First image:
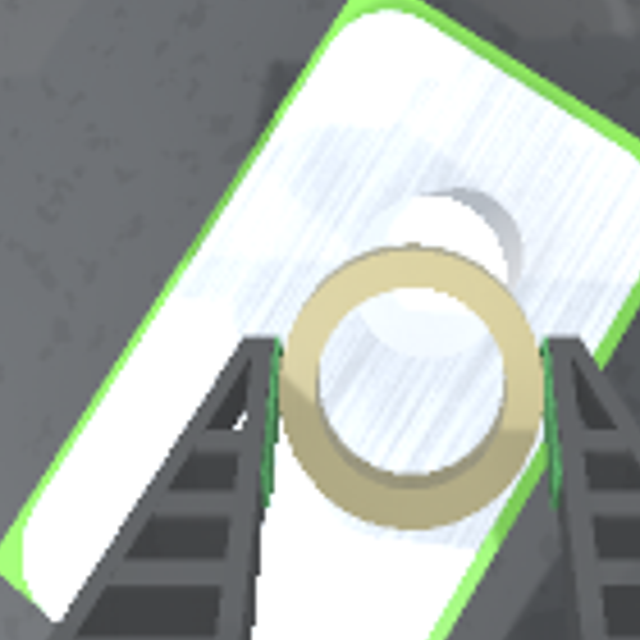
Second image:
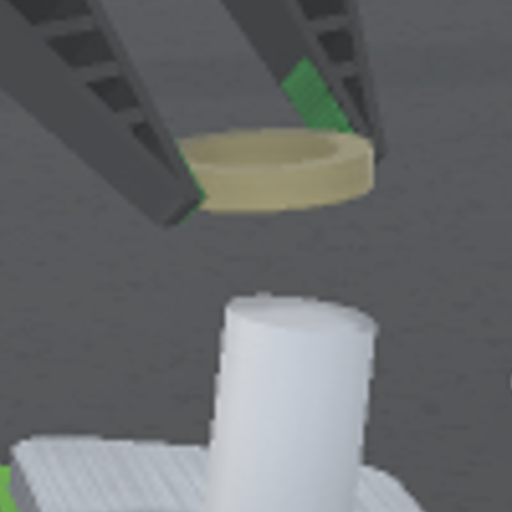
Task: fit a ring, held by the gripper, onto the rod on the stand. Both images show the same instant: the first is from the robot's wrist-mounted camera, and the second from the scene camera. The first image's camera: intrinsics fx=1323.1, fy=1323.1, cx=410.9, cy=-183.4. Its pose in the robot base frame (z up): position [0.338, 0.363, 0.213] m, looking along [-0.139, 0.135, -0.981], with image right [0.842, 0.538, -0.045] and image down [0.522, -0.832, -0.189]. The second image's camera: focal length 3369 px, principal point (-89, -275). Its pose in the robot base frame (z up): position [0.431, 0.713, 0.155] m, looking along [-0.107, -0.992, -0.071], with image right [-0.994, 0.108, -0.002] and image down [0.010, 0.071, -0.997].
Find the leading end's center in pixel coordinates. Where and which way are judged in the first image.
(411, 375)
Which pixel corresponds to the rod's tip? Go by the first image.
(428, 276)
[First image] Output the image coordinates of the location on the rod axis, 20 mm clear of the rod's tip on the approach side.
(402, 294)
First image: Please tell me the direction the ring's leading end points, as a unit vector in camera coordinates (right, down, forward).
[0.00, 0.15, 0.99]
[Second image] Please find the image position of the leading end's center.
(263, 188)
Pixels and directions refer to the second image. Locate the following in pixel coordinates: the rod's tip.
(301, 314)
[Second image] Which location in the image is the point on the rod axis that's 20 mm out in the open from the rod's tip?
(321, 141)
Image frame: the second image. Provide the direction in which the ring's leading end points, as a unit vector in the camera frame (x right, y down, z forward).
[0.06, 1.00, 0.07]
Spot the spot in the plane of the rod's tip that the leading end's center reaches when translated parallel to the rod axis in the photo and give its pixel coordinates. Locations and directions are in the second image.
(251, 296)
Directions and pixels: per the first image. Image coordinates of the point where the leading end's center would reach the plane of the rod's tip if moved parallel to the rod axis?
(427, 356)
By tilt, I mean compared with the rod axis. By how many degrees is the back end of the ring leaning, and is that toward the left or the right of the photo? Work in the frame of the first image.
8°, toward the right.
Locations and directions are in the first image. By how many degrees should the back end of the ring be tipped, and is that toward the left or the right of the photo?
8°, toward the left.
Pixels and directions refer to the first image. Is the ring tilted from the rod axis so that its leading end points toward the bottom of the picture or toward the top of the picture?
up
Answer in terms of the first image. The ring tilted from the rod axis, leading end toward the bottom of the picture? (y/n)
no
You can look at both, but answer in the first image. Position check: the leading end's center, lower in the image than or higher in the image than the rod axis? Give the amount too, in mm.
lower, 8.3 mm
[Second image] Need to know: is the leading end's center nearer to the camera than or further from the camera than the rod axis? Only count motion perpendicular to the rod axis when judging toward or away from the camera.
further
